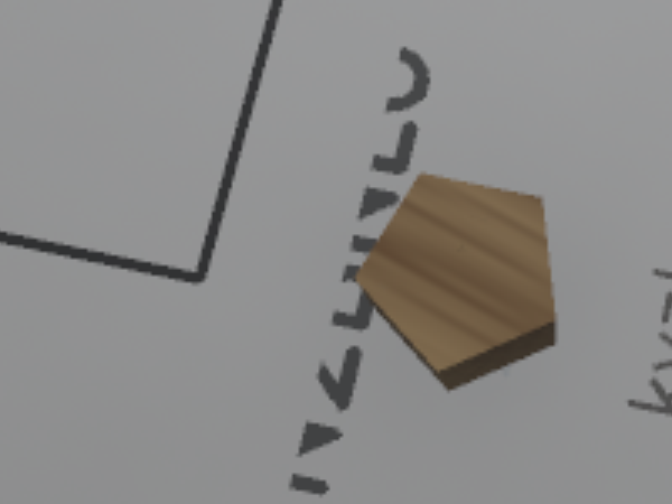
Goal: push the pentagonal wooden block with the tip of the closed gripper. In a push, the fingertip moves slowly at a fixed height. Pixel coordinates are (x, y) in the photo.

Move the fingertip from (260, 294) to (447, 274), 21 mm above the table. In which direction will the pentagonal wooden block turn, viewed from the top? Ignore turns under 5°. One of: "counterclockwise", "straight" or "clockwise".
straight
